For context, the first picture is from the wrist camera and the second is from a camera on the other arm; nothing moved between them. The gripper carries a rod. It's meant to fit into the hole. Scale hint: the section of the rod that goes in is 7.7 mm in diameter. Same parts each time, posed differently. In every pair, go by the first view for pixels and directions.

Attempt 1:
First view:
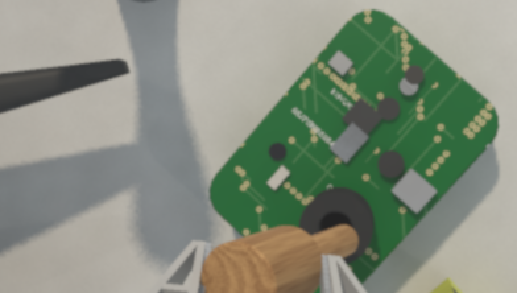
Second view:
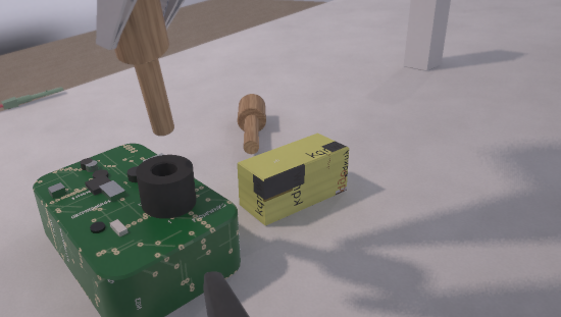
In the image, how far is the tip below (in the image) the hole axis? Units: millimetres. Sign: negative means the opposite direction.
0.5
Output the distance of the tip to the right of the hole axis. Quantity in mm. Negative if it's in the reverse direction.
3.3
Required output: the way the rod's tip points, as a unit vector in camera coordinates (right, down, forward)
[0.42, -0.04, 0.91]

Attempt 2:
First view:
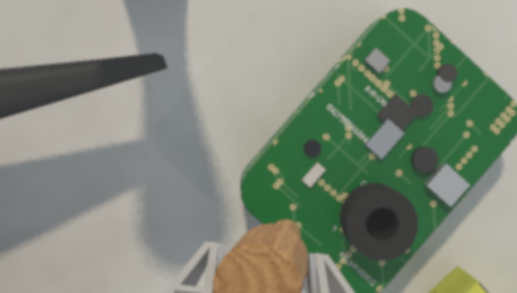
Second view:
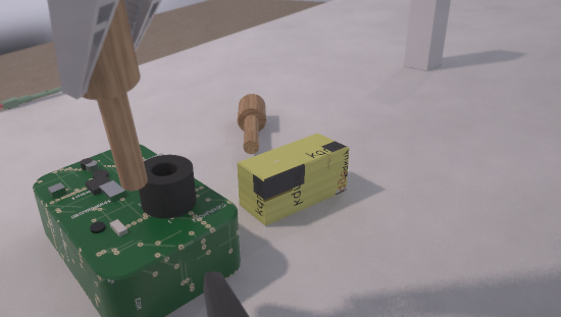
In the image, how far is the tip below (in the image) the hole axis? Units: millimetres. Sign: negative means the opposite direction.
0.0
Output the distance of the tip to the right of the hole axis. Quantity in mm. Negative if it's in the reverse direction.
-27.7
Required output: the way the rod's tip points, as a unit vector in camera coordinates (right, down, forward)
[0.07, -0.06, 1.00]

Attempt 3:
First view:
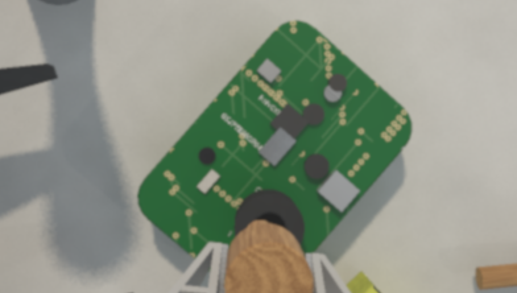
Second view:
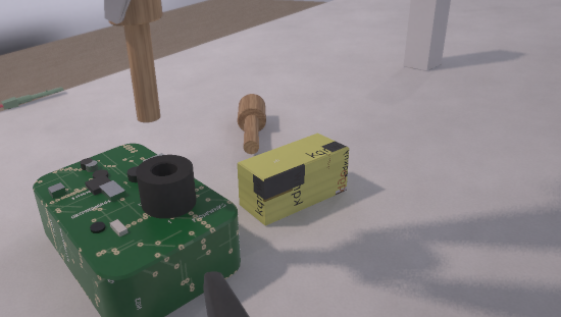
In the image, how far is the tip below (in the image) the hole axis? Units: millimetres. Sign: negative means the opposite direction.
-1.7
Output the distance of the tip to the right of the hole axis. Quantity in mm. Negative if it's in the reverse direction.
-3.5
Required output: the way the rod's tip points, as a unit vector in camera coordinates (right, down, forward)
[-0.09, -0.05, 0.99]

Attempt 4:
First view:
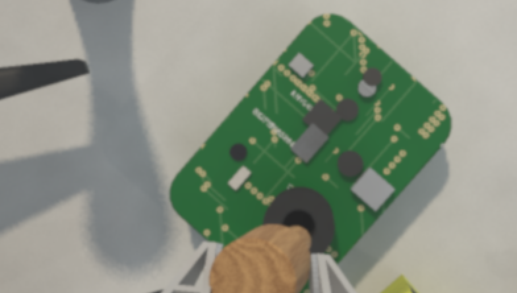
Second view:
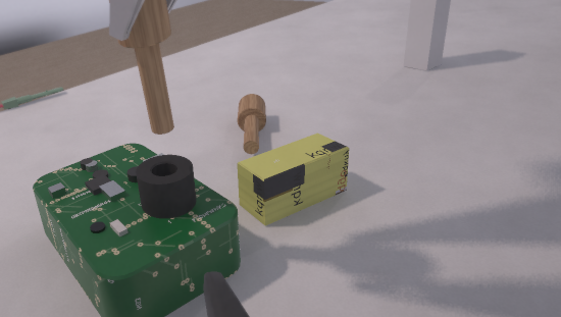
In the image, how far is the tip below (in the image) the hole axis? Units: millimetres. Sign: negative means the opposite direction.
1.4
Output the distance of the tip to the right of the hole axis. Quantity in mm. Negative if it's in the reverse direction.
-0.2
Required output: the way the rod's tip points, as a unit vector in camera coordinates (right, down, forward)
[0.14, -0.01, 0.99]
